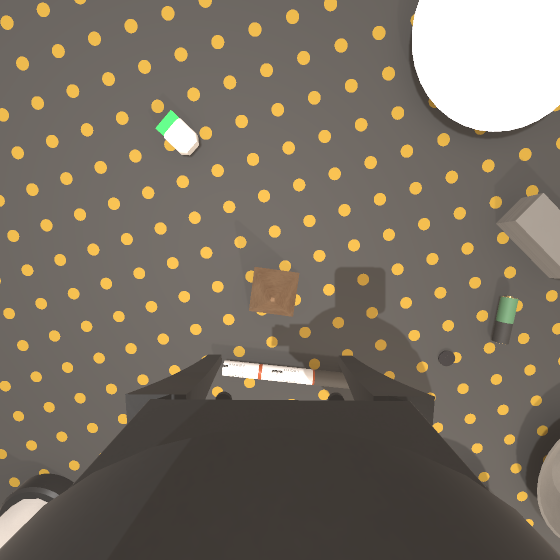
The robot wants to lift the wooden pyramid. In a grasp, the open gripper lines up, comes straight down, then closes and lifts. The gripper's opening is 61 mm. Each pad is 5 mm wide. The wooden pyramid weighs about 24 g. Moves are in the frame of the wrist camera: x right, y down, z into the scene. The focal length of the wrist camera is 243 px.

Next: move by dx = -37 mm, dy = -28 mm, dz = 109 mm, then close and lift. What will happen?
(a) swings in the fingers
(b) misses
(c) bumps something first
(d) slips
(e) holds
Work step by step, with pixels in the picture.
Open fingertips: [210, 293] and [273, 294]
Their height above the table: 32 mm
Way in: a finger hits the wooden pyramid at [274, 298].
Answer: c

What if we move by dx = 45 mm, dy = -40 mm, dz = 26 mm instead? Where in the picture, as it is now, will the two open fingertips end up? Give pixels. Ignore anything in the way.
[302, 281] and [399, 281]

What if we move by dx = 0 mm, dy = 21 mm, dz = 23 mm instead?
[230, 380] and [329, 380]

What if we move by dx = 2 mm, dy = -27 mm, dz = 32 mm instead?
[236, 301] and [329, 301]

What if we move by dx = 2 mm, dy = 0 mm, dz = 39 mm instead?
[237, 339] and [327, 340]

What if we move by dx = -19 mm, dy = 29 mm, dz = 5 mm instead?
[189, 410] and [301, 410]

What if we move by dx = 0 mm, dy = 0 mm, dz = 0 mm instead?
[222, 358] and [339, 359]

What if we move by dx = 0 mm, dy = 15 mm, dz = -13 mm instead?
[215, 398] and [344, 399]

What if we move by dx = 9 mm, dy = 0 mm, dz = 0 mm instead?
[239, 358] and [356, 359]
